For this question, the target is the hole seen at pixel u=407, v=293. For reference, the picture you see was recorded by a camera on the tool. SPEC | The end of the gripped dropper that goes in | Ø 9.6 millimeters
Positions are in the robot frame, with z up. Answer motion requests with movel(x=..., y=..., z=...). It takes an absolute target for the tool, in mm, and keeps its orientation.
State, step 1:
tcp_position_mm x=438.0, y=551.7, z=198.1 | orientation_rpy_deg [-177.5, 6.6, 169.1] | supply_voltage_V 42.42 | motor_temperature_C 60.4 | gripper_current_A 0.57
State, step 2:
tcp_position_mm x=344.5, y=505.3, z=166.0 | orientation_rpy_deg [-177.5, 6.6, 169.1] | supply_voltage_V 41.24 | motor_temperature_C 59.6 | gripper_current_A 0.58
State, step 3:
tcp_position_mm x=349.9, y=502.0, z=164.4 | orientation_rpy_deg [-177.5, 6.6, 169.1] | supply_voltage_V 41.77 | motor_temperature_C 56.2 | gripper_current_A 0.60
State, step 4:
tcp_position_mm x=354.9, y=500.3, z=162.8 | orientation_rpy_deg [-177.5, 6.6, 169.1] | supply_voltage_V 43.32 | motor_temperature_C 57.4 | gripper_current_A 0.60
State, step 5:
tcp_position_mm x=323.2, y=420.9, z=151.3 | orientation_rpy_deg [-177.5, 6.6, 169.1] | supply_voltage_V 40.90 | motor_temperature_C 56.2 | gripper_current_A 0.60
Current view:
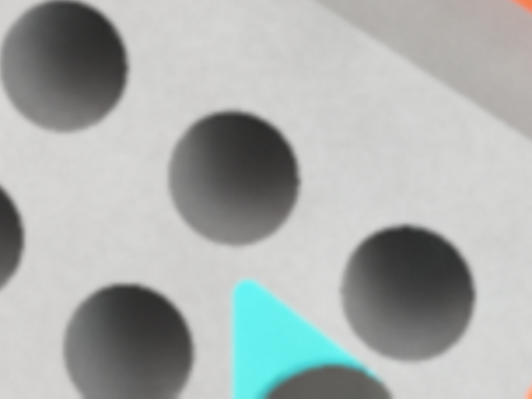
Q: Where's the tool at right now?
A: x=323.2, y=420.9, z=151.3

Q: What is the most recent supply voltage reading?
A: 40.90 V
